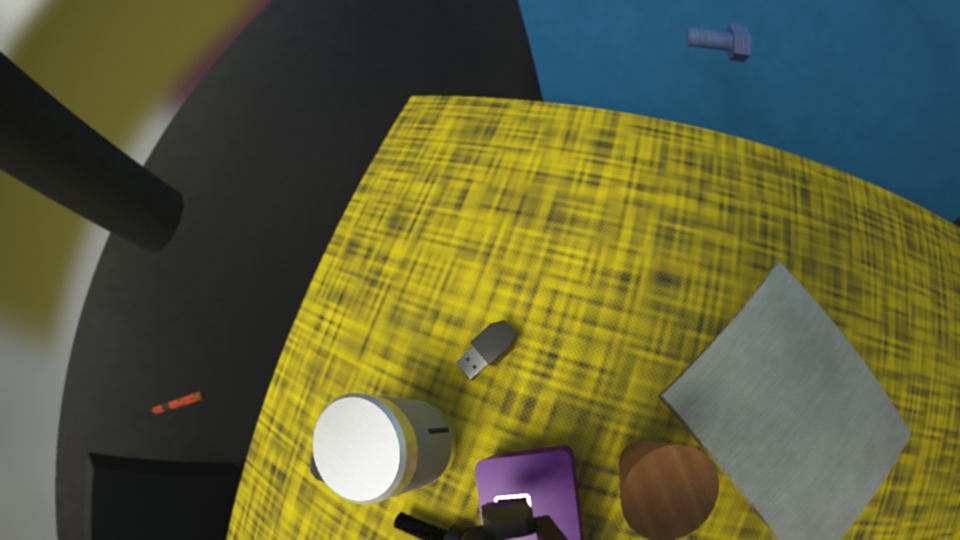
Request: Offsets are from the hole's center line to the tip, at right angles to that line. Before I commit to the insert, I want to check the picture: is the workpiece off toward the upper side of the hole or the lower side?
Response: It's off toward the upper side in the picture.
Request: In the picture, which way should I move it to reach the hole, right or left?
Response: right
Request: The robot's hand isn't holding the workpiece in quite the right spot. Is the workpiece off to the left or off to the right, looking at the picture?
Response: It's off to the left.
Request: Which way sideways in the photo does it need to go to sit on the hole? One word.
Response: right
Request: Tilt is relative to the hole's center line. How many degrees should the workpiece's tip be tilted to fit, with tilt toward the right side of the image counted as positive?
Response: 17°
